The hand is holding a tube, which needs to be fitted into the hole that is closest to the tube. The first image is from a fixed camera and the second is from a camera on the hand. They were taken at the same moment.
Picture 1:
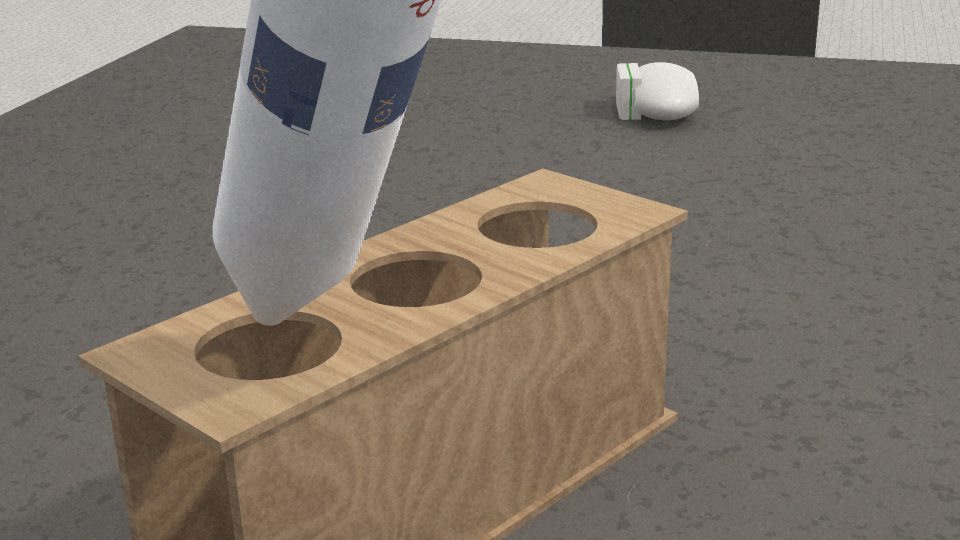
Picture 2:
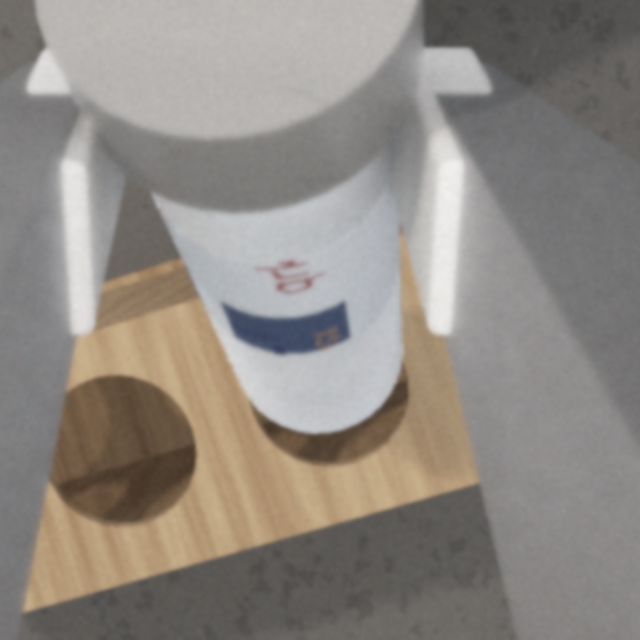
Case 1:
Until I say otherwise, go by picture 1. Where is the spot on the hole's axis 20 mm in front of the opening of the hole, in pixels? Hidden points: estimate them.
[258, 250]
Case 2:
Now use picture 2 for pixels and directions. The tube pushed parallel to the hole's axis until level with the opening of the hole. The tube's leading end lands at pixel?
[328, 376]
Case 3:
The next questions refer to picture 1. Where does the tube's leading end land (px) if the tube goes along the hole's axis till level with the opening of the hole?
[272, 348]
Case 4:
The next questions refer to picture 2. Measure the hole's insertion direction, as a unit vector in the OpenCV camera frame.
[0.09, -0.11, 0.99]
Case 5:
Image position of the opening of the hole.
[328, 389]
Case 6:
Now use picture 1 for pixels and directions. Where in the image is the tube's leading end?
[268, 311]
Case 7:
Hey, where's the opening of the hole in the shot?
[268, 343]
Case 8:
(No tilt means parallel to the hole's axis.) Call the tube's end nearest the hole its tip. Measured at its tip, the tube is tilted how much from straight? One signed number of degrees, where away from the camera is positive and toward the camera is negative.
+30°
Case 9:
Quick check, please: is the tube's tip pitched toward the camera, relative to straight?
No
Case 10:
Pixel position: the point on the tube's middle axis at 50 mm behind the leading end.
[312, 135]
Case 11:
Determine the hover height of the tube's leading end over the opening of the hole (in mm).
8.0 mm
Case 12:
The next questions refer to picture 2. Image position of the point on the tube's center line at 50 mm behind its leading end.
[304, 291]
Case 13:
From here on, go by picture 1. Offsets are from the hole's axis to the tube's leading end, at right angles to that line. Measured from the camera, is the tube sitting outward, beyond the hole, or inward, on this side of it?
Inward
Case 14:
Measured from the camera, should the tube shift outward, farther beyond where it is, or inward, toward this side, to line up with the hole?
Outward
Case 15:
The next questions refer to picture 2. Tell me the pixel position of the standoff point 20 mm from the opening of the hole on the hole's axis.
[325, 424]
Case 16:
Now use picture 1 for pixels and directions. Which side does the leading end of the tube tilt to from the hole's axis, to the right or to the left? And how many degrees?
left, 11 degrees
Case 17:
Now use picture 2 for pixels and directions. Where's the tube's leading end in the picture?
[327, 389]
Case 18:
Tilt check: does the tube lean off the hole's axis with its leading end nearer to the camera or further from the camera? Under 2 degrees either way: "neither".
further
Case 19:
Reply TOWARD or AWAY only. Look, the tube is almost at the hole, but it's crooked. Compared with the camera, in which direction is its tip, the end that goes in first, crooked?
AWAY
